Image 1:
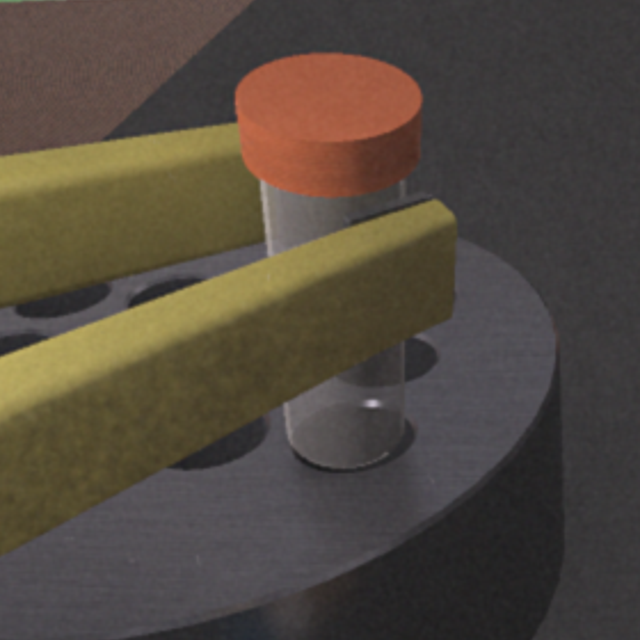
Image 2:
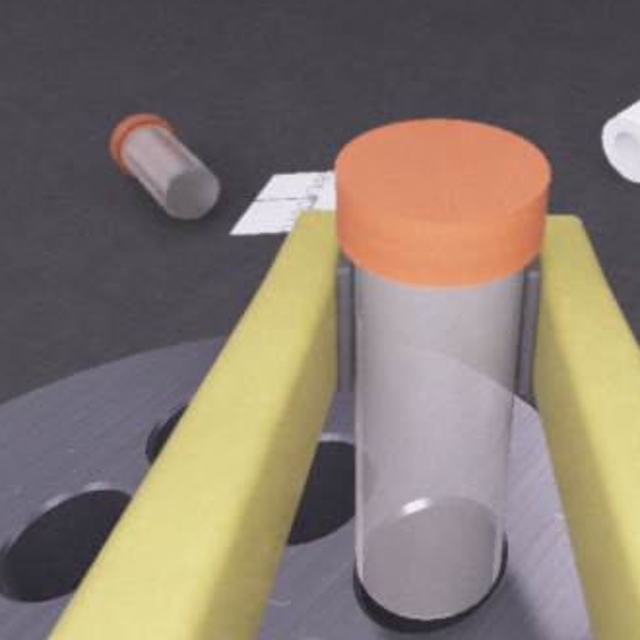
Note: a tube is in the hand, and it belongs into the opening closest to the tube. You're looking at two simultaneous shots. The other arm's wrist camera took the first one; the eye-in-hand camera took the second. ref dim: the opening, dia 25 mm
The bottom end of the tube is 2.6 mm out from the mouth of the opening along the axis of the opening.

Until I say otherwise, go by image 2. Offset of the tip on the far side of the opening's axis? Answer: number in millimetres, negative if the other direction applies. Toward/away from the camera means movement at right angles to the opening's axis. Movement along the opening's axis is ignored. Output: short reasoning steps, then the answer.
Image 2: tip at [429, 557], opening at [430, 559]
Image 1: tip at [346, 428], opening at [354, 434]
Let g be the gap along the axis, d the offset away from image 2's camera, and s the offset to the right in image 2
s ≈ -0.1 mm
In image 2 it looks 0.3 mm out along the axis: 0.66 g + 0.75 d = 0.3
In image 1 it looks -1.5 mm across the axis (right is positive): 0.79 d + 0.61 s = -1.5
Solving: g = 2.5 mm, d = -1.8 mm
Final answer: -1.8

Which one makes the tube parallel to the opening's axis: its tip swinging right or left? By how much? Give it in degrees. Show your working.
Tip at [429, 557]
50 mm back along its center line: [438, 315]
If it were straight, that would be at [362, 320]
The difference has a component of 73.9 px right
At about 6.93 px/mm, that's 73.9 / 6.93 = 10.7 mm
Its back end leans asin(10.7 / 50) = 12° that way, so its tip points left
Final answer: 12° right
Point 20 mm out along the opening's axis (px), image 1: [341, 353]
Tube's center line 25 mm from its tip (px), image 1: [341, 337]
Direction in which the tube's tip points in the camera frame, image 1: [-0.07, 0.72, 0.69]
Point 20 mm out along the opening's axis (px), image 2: [406, 474]
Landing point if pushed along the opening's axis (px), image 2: [432, 568]
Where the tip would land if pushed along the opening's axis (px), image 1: [347, 438]

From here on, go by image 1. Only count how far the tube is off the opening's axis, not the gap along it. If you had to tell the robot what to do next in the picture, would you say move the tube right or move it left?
I'd say move it right.

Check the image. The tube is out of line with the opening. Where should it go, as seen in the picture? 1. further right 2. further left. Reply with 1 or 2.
1
